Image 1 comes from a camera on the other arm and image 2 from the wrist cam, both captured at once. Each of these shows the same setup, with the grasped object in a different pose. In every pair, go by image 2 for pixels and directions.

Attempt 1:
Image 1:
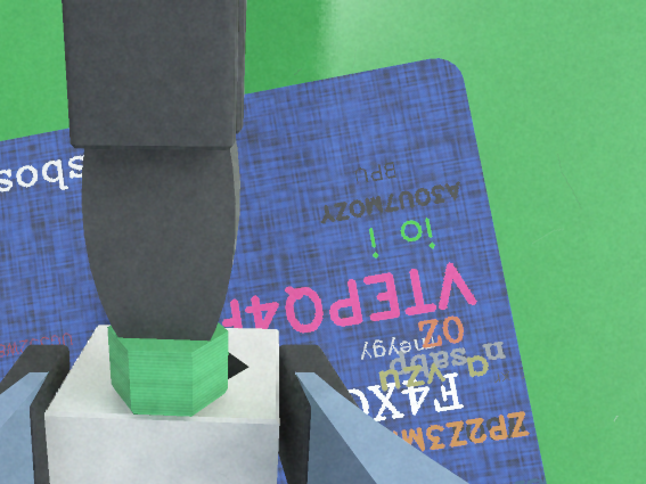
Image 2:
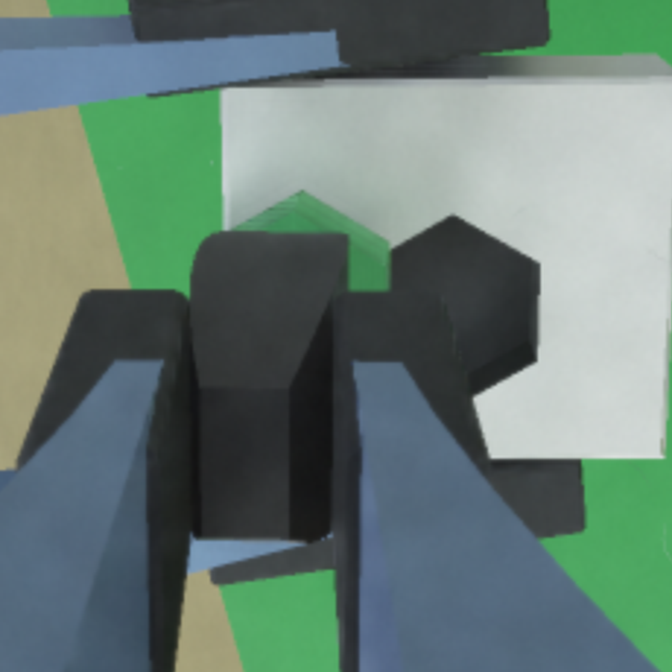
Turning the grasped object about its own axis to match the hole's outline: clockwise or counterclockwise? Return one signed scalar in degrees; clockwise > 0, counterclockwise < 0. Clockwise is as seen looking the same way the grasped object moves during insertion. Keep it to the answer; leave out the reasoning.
-1
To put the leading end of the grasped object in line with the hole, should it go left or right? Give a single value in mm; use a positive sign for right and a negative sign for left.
+14.1
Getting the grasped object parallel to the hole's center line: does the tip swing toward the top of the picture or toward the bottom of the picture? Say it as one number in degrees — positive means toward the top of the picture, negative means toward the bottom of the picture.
0
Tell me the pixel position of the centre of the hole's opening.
(451, 313)
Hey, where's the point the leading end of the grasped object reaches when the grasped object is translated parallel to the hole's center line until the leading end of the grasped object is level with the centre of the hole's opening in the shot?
(302, 284)
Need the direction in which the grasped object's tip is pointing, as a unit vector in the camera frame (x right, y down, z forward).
[0.08, -0.32, 0.94]

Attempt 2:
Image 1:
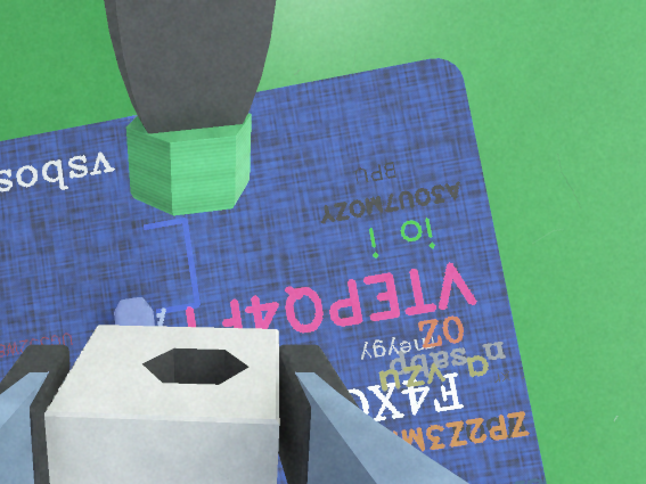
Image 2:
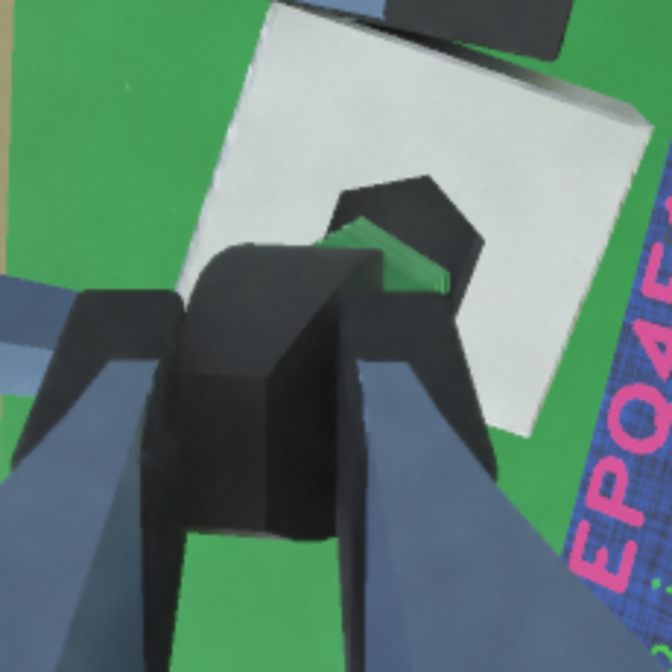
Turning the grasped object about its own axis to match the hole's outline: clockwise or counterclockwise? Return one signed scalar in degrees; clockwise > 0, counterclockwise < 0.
+19
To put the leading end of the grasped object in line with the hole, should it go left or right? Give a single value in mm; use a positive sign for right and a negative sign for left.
+4.8
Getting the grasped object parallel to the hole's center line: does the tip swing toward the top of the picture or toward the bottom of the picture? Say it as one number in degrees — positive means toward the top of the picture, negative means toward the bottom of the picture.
+4
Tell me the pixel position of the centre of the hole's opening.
(398, 257)
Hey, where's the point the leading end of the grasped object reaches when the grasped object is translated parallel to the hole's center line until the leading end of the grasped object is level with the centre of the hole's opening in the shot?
(353, 241)
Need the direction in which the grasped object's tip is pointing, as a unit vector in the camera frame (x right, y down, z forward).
[0.22, -0.25, 0.94]

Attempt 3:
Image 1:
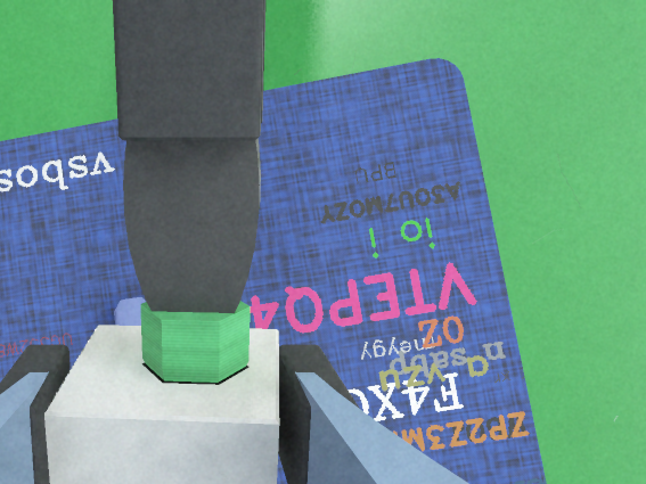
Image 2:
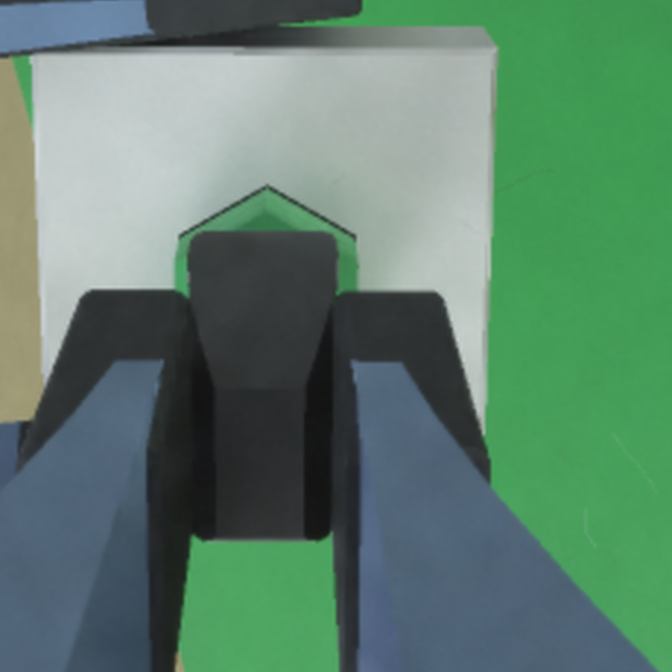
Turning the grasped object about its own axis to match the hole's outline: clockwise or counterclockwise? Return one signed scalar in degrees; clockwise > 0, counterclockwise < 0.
0
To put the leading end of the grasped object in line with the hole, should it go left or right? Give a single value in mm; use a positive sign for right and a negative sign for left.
0.0
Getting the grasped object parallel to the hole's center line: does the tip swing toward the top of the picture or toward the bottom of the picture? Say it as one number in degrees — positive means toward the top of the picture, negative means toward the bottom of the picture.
0
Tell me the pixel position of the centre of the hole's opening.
(267, 285)
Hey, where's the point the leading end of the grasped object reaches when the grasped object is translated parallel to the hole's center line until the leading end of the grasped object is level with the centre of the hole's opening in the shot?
(267, 285)
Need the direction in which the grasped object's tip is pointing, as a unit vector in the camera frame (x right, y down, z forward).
[0.00, -0.32, 0.95]

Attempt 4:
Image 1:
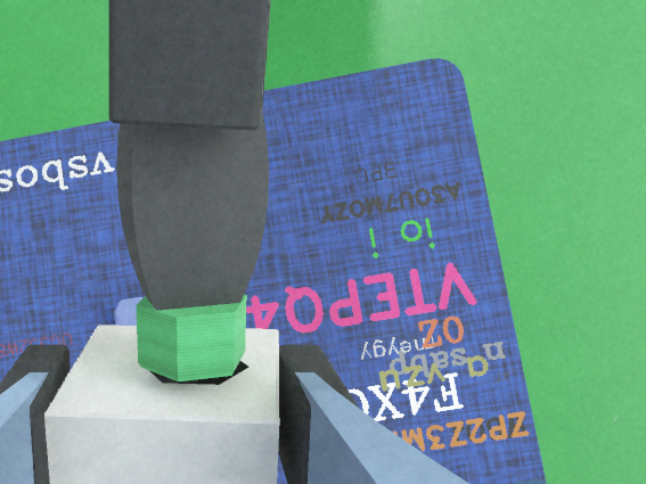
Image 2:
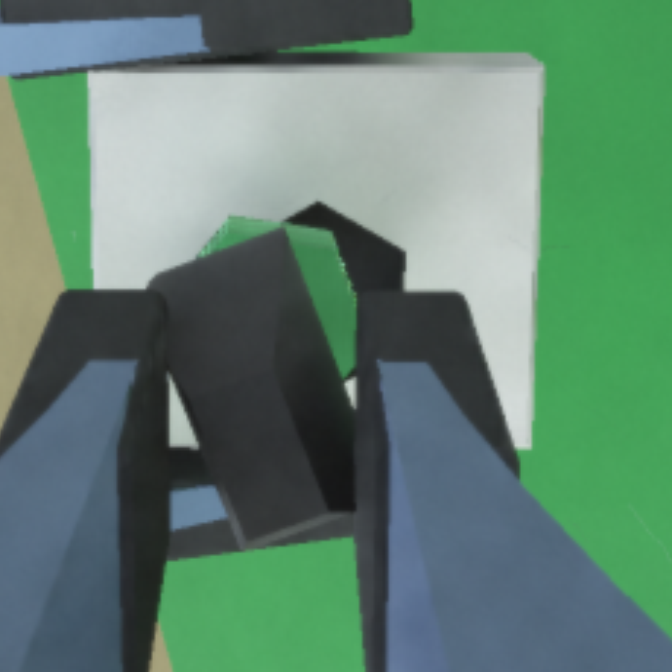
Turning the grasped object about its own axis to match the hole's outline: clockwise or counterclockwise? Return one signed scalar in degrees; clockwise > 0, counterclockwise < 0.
+21
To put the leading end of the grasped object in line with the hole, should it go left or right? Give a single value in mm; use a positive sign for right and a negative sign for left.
+4.8
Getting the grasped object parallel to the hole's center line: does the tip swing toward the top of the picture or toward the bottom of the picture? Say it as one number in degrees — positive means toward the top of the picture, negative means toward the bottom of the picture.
0
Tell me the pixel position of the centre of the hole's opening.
(317, 300)
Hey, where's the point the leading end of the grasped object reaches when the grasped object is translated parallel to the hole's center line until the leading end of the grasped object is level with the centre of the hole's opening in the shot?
(267, 300)
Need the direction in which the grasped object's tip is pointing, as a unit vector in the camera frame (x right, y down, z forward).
[0.00, -0.27, 0.96]
